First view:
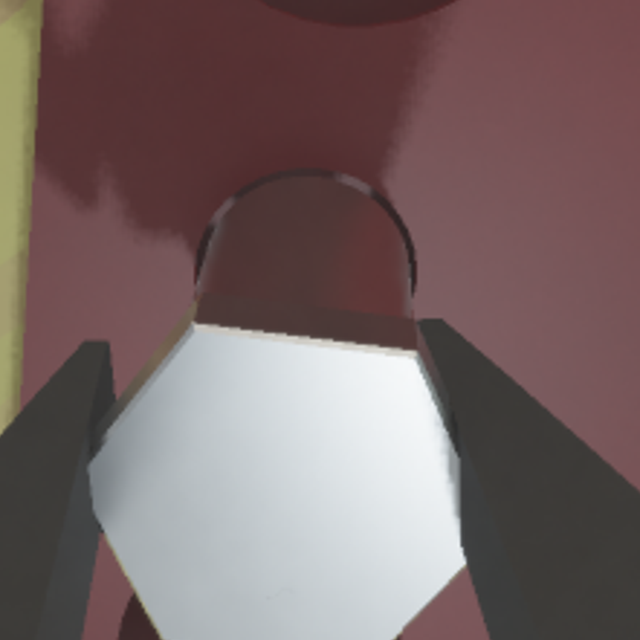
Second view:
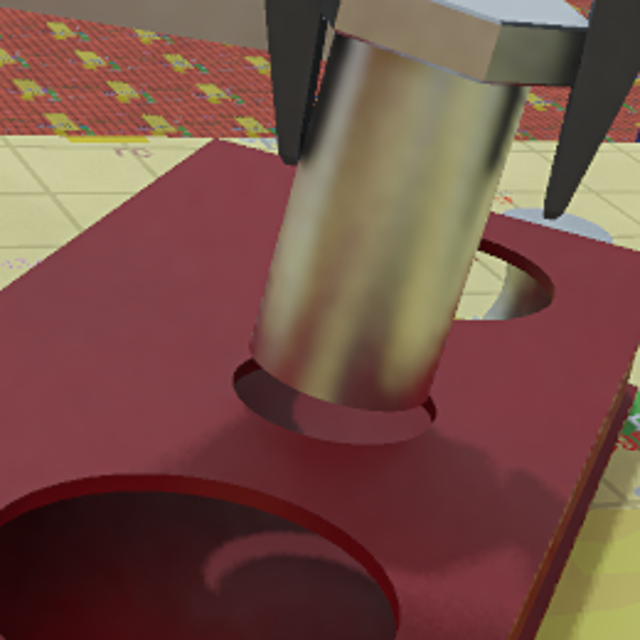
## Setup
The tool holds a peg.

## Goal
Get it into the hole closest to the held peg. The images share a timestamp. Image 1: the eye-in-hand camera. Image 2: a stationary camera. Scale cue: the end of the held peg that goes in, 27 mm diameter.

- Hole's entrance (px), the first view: [305, 275]
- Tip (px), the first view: [306, 273]
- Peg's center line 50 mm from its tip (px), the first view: [286, 473]
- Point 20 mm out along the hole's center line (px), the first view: [314, 330]
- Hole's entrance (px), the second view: [334, 394]
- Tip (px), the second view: [339, 367]
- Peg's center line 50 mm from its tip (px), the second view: [443, 24]
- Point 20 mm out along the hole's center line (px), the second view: [358, 267]
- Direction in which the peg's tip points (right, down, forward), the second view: [-0.26, 0.84, 0.47]
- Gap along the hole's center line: 5.4 mm
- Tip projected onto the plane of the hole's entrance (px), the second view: [333, 401]
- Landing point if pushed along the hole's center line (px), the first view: [304, 259]
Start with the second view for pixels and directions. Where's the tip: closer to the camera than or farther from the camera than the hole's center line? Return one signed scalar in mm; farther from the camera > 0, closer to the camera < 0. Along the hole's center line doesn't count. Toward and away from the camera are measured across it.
-2.3
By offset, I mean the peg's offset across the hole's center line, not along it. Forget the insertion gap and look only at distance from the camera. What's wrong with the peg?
Too close to the camera.
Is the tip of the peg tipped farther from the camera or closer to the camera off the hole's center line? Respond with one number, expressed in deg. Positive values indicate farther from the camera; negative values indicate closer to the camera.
-3
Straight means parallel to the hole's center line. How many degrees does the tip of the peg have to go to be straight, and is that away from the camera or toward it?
3°, away from the camera
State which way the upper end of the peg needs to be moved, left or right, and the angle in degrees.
Left, 6 degrees
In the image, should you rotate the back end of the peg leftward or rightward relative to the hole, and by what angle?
Leftward, 6°
